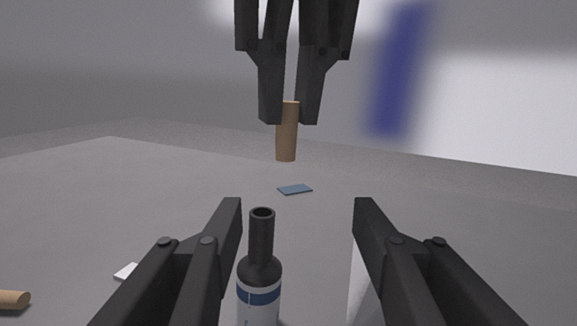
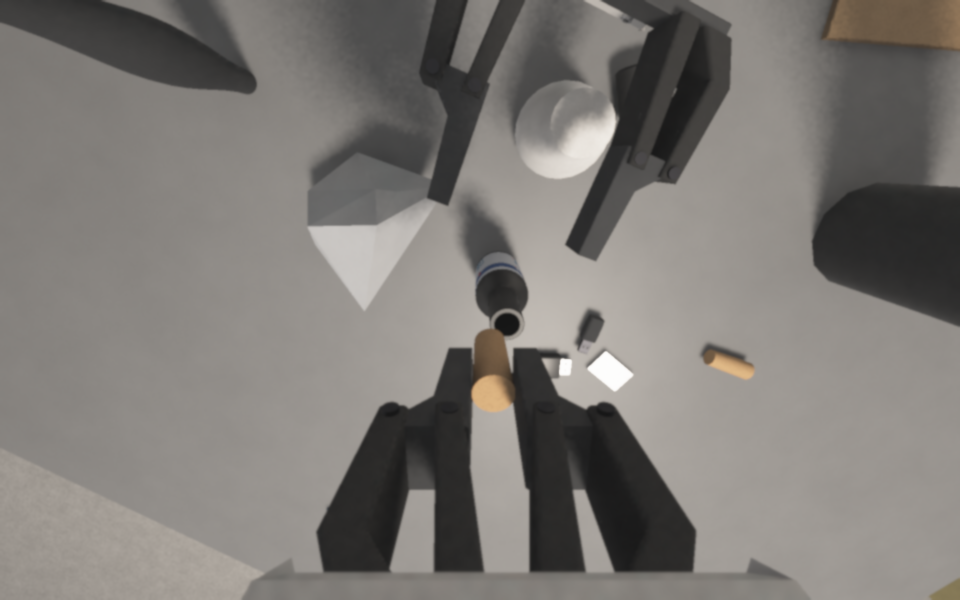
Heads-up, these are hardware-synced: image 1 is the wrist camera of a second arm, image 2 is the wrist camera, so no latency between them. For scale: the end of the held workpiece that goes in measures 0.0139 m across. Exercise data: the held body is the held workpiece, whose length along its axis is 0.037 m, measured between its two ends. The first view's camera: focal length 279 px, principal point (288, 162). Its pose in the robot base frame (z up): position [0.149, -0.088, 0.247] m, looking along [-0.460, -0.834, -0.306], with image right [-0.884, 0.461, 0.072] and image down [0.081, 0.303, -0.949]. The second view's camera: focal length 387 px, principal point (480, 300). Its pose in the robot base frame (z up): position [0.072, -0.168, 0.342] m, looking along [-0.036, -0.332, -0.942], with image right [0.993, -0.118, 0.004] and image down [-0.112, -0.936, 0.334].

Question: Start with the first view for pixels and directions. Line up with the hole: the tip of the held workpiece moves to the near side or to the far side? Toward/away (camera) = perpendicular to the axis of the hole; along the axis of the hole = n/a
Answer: far side

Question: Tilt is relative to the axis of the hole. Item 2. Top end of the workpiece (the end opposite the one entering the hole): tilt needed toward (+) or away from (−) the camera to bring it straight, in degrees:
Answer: 2°

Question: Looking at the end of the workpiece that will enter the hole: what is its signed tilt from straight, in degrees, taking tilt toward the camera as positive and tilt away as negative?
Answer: 2°
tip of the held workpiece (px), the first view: (285, 159)
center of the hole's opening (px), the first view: (262, 212)
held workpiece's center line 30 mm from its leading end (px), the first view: (287, 112)
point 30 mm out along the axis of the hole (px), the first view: (264, 172)
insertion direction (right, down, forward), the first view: [-0.07, 0.95, 0.31]
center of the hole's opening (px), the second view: (507, 324)
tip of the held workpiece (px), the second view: (489, 342)
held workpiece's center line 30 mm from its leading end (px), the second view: (492, 382)
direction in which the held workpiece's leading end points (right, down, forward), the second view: [-0.01, -0.37, 0.93]
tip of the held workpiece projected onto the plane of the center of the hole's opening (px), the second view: (487, 307)
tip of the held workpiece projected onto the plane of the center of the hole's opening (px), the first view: (281, 217)

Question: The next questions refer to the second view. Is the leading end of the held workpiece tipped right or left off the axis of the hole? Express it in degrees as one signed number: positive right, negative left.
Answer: 0
